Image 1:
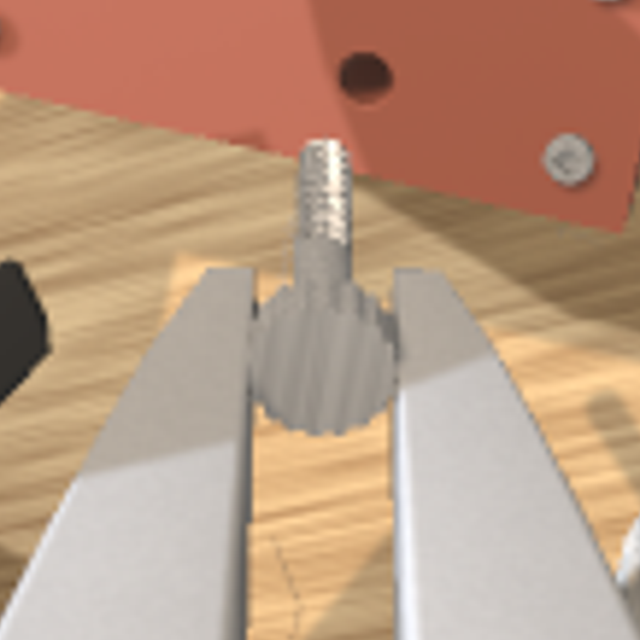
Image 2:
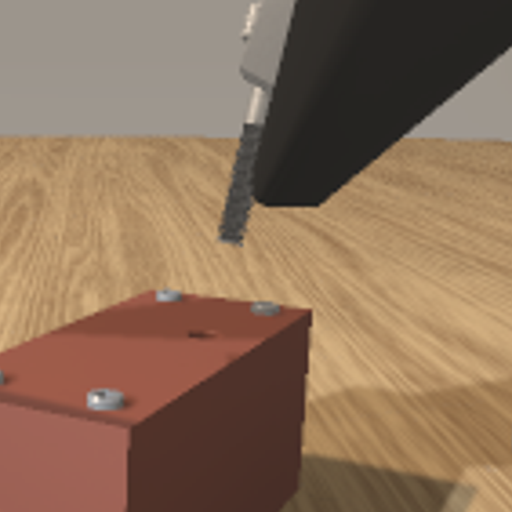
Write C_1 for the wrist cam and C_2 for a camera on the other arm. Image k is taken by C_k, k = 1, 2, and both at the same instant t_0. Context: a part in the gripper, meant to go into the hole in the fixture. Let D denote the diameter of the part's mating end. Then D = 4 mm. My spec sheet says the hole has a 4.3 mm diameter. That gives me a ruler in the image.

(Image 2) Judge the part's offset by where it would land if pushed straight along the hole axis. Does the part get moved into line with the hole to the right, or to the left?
left
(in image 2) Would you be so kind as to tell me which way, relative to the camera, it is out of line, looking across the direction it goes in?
Toward the camera
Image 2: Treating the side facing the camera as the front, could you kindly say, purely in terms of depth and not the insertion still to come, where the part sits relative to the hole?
In front of it
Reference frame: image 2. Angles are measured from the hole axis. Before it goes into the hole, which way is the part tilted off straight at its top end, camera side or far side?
Far side
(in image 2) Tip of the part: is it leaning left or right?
Left.
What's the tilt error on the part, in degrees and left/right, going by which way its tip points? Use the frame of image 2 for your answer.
10° left
